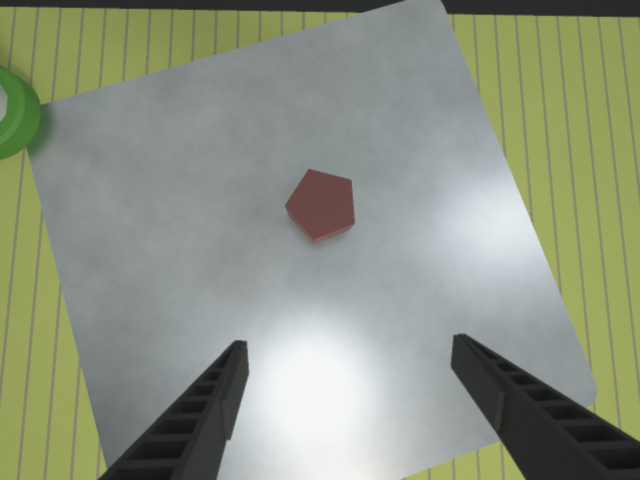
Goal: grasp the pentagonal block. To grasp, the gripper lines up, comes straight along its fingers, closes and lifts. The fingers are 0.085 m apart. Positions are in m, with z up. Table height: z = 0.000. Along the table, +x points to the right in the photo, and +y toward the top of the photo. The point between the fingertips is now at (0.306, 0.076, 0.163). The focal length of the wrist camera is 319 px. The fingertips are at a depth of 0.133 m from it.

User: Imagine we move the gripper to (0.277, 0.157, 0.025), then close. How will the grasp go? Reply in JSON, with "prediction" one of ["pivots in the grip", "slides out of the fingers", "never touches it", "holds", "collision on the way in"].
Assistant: {"prediction": "collision on the way in"}

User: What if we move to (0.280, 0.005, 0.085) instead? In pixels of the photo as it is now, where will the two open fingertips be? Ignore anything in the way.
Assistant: (229, 441) and (363, 436)

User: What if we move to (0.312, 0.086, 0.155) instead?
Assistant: (266, 330) and (456, 325)
